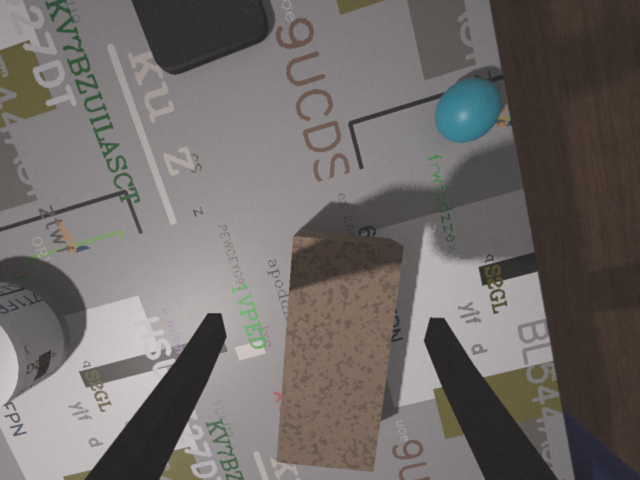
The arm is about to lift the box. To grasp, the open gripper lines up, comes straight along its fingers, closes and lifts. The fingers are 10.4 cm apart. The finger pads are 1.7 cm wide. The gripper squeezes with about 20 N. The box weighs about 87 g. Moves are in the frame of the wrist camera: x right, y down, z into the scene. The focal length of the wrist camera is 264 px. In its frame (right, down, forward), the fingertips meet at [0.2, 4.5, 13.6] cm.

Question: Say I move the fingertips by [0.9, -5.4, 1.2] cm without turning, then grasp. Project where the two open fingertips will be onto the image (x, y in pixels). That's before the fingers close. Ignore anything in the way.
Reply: [247, 223] and [434, 225]

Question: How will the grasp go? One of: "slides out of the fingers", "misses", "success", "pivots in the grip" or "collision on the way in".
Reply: misses

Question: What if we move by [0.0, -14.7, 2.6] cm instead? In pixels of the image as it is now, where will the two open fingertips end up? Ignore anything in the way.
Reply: [239, 74] and [408, 74]

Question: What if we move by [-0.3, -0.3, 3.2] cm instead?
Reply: [237, 304] and [401, 307]
